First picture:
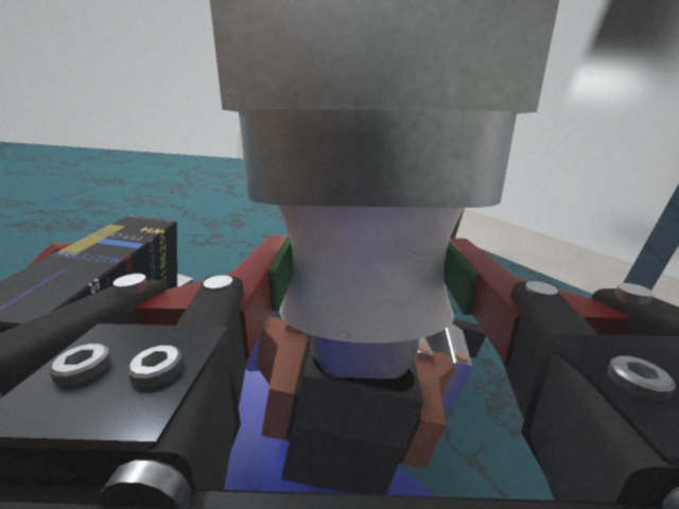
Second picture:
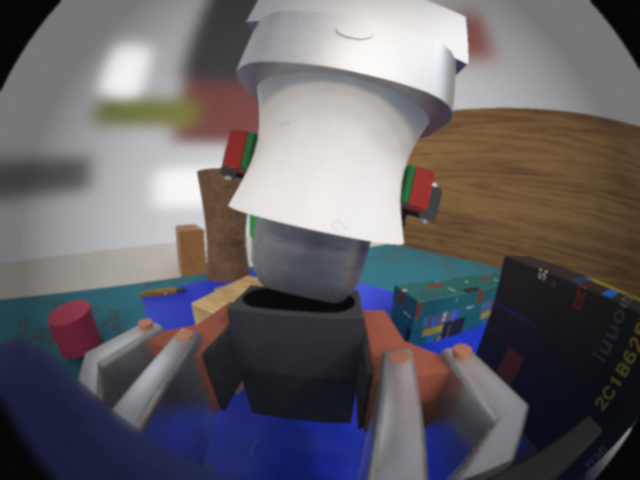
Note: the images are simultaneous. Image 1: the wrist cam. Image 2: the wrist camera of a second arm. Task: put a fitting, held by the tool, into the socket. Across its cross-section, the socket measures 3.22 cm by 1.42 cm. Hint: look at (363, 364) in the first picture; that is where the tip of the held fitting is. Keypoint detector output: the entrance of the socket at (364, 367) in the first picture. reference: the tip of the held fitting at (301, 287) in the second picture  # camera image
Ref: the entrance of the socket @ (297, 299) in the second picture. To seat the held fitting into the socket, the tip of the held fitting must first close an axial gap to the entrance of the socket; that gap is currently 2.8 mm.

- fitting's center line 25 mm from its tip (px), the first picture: (366, 291)
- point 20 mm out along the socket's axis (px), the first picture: (380, 313)
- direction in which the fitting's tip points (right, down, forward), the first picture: [-0.01, 0.94, 0.35]
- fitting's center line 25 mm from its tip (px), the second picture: (319, 199)
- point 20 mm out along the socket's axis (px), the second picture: (295, 227)
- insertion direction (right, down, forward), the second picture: [-0.01, 0.98, 0.18]
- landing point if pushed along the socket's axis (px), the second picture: (301, 296)
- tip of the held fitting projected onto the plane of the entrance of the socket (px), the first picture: (361, 371)

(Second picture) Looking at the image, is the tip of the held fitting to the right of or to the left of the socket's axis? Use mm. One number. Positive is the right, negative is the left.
+1.2

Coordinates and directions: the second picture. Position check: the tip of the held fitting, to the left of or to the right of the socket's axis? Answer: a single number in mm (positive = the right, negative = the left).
+1.2

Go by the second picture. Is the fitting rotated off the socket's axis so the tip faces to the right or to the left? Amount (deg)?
12° left

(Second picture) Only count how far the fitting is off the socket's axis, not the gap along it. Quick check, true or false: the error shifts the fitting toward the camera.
False

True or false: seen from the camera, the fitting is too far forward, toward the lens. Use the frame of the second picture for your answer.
False

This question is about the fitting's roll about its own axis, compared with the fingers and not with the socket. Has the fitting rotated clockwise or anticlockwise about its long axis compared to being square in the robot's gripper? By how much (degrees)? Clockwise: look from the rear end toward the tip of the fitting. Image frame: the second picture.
0°

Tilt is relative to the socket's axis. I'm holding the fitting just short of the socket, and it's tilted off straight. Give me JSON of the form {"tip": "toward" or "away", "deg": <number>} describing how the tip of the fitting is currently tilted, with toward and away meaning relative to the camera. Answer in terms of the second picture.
{"tip": "away", "deg": 3}

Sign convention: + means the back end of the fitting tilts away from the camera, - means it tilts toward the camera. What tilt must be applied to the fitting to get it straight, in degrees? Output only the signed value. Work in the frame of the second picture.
+3

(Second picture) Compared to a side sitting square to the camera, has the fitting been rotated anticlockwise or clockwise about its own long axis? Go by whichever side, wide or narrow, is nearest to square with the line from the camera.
clockwise
